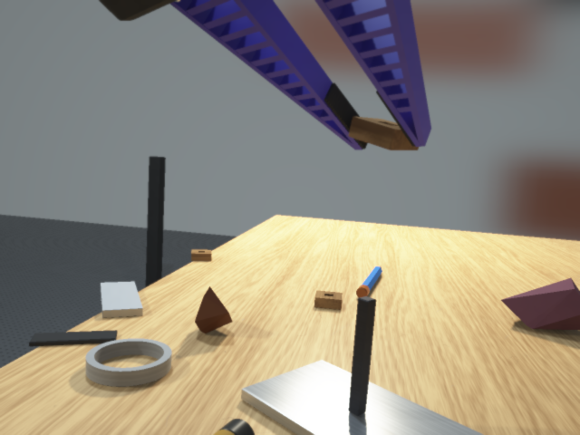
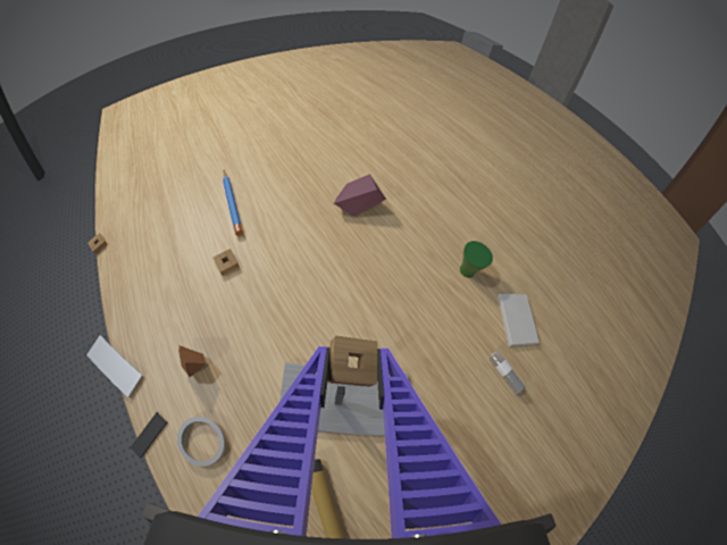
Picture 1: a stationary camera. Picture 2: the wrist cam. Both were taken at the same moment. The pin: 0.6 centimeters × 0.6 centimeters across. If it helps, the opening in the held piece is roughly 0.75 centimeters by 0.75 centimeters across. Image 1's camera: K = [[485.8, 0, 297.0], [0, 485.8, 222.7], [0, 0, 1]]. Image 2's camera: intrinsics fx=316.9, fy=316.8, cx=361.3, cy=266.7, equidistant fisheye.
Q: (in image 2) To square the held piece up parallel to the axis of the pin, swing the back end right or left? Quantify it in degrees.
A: left, 13°
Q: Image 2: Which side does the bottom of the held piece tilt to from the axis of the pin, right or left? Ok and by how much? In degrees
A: left, 13°
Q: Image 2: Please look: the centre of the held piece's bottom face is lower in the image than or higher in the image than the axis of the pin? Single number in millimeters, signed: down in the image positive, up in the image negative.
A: -0.3
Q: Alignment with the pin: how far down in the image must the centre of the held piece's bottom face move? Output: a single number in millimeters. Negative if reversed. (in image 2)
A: 0.3
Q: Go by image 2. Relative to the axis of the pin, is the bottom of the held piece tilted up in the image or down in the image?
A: up
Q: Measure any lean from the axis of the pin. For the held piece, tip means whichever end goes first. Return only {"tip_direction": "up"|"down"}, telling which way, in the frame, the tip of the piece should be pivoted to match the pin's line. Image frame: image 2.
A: {"tip_direction": "down"}
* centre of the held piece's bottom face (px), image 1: (383, 143)
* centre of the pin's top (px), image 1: (367, 298)
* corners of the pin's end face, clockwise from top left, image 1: (359, 297), (366, 296), (375, 299), (368, 300)
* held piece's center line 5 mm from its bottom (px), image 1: (386, 132)
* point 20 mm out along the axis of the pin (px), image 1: (371, 255)
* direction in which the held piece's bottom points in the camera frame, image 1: [-0.20, 0.93, 0.32]
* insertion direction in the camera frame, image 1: [-0.07, 0.99, 0.13]
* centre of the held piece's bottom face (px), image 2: (350, 363)
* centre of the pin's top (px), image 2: (341, 389)
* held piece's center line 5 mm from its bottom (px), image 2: (353, 361)
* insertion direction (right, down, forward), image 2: [-0.11, 0.55, 0.83]
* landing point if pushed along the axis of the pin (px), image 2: (342, 389)
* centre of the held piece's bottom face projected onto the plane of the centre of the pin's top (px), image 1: (369, 298)
